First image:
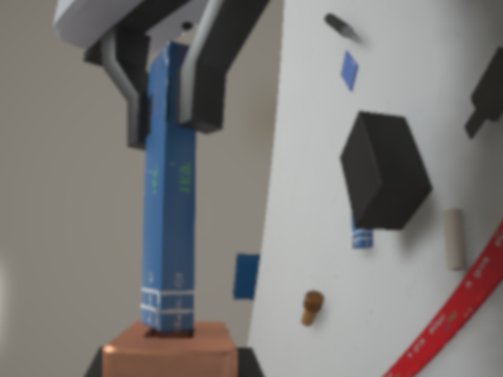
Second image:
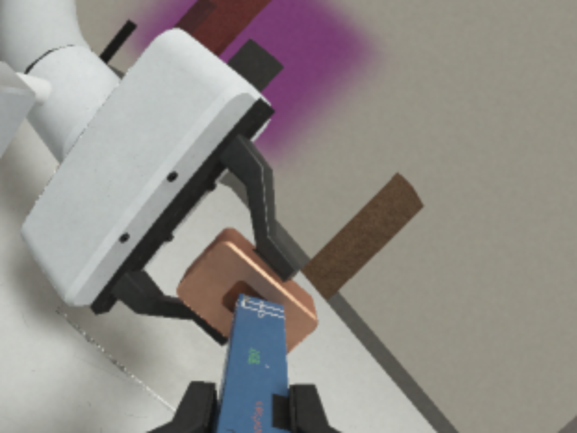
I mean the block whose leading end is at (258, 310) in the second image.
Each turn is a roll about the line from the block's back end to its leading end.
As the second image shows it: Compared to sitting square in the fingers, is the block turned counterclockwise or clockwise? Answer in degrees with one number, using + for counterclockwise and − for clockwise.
-16
